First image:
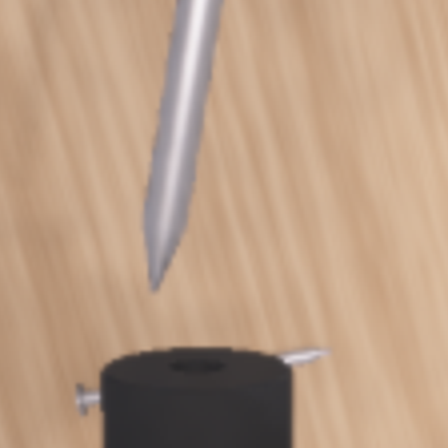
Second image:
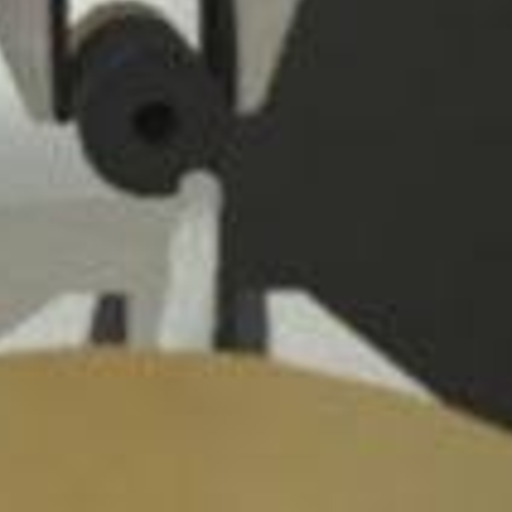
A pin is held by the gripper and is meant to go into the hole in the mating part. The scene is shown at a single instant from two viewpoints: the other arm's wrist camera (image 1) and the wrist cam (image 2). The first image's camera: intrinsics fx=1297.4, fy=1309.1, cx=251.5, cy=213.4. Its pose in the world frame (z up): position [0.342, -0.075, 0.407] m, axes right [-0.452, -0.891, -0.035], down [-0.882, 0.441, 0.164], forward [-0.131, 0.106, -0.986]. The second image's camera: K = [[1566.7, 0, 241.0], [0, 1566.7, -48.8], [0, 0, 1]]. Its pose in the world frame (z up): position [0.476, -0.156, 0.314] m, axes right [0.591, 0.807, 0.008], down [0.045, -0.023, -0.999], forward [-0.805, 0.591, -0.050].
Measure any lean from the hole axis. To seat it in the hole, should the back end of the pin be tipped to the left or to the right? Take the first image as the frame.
left

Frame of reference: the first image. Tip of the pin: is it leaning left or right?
Left.

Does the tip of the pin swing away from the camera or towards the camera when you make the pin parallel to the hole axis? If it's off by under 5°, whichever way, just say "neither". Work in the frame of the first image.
neither

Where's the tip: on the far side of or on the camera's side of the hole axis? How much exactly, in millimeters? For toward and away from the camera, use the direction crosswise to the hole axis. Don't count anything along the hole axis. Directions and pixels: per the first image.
Far side, 5.2 mm

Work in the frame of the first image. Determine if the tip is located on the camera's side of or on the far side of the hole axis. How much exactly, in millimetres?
Far side, 5.2 mm

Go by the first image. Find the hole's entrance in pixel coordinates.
(197,366)

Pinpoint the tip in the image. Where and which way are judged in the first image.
(153,292)

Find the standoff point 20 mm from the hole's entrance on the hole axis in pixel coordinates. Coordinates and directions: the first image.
(196,162)

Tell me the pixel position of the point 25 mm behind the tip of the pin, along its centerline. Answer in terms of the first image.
(192,47)

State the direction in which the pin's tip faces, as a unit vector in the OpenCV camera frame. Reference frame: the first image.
[-0.16, 0.98, 0.08]

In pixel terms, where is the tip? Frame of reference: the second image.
(200,173)

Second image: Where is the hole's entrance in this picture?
(155,124)

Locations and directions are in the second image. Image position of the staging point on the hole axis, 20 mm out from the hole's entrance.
(175,163)

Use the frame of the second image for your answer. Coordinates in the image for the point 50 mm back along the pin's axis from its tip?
(187,332)

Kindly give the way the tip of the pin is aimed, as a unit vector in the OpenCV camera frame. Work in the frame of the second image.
[0.00, -0.14, 0.99]

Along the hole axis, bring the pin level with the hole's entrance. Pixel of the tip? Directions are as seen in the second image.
(193,161)

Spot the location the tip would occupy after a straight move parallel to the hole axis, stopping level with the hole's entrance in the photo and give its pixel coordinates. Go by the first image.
(154,355)
